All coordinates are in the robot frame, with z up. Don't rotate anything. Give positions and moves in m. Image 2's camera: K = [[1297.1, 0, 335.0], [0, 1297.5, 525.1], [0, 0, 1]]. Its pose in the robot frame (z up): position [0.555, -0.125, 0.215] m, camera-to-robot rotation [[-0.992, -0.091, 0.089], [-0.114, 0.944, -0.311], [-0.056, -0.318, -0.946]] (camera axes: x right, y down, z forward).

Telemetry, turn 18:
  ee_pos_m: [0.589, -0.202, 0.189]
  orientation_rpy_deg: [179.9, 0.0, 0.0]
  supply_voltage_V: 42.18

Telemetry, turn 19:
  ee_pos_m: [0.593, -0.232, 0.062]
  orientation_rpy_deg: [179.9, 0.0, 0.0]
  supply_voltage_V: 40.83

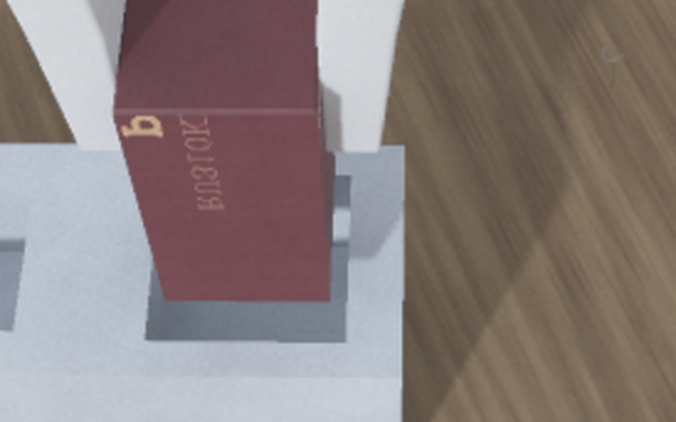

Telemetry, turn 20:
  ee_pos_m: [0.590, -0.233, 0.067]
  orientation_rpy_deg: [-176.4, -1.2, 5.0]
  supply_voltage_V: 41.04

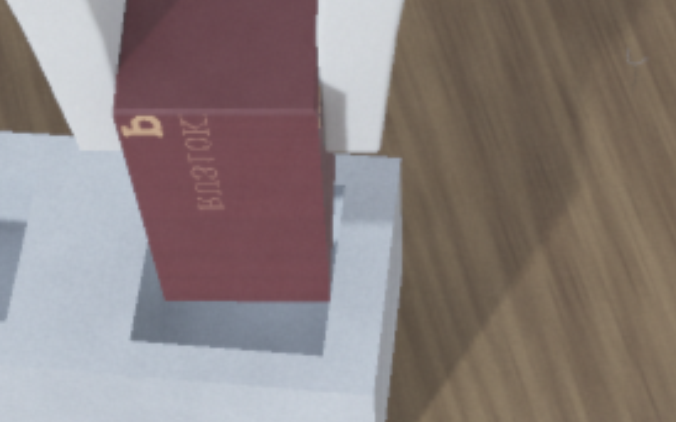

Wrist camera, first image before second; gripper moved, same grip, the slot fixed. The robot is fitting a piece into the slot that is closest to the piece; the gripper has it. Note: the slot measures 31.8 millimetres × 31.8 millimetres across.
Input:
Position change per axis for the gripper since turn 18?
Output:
[0.001, -0.031, -0.122]
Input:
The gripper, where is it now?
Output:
[0.590, -0.233, 0.067]
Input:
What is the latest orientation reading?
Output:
[-176.4, -1.2, 5.0]
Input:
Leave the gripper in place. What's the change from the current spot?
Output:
[0.000, 0.000, 0.000]
